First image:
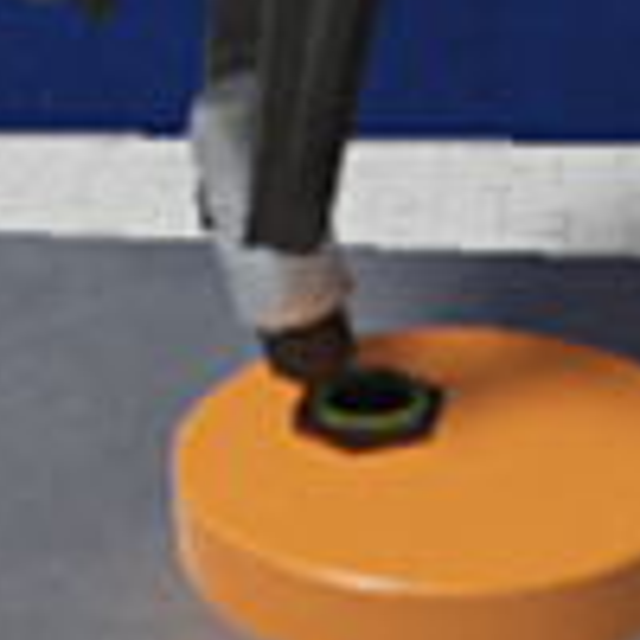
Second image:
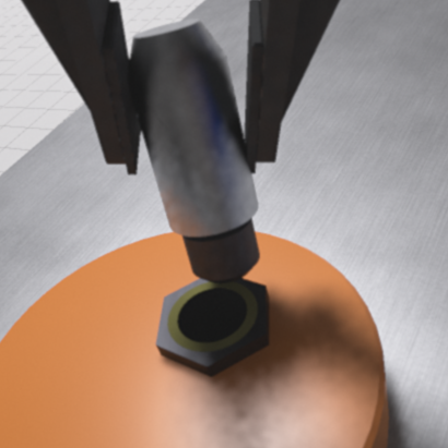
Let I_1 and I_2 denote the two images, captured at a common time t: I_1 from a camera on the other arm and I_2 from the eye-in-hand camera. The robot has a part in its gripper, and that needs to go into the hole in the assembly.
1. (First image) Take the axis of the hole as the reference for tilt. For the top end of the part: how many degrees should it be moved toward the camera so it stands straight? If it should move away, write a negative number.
-5°
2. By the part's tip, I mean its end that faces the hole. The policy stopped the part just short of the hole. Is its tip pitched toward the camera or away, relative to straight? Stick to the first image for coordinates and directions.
Its tip is pitched away from the camera.
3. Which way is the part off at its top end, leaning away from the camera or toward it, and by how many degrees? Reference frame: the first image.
Toward the camera, 5°
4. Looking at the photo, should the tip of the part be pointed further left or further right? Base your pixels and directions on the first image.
It should be pointed further left.
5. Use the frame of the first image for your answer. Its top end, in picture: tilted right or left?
left
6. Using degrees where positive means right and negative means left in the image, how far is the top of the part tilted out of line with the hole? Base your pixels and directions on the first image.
-13°
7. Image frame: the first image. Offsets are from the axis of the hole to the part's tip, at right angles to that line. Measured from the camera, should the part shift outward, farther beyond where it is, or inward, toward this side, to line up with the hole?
Inward
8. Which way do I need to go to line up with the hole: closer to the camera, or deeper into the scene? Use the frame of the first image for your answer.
Closer to the camera.
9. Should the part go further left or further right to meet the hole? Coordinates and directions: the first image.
right
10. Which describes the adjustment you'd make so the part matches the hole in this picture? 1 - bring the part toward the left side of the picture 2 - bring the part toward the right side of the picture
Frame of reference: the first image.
2
